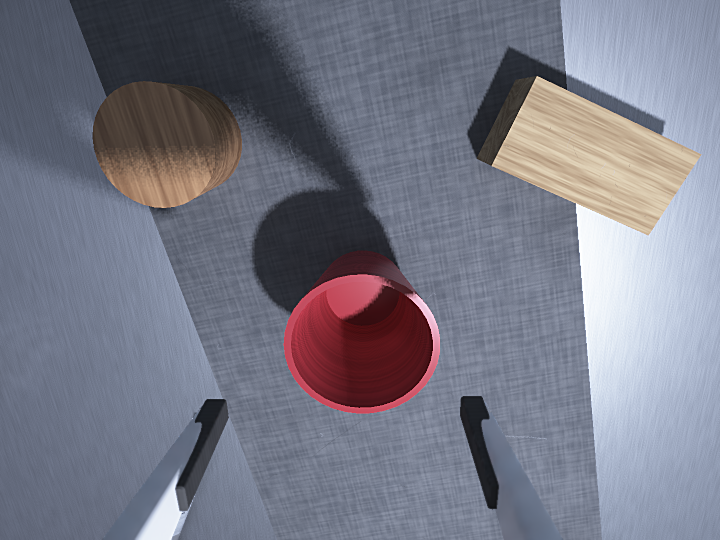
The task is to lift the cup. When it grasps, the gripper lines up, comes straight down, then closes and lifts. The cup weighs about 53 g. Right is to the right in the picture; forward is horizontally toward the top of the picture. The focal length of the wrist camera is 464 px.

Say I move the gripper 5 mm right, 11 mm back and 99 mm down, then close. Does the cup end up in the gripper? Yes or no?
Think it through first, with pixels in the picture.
Open fingertips: [287, 317] and [433, 314]
Their height above the table: 36 mm
Way in: clear.
The fingers overlap it by 39 mm from their tips.
Width at the pads: 74 mm
Once gripped, the pads press on it head-on.
Weight: about 53 g
Center of mass: [362, 313], 2 mm horizontally from the middle of where it's gripped
The pads can hold that.
Answer: Yes

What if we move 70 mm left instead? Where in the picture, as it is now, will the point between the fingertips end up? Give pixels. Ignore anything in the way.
[145, 405]

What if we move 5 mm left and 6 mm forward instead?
[329, 392]

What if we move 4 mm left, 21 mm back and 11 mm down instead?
[335, 435]
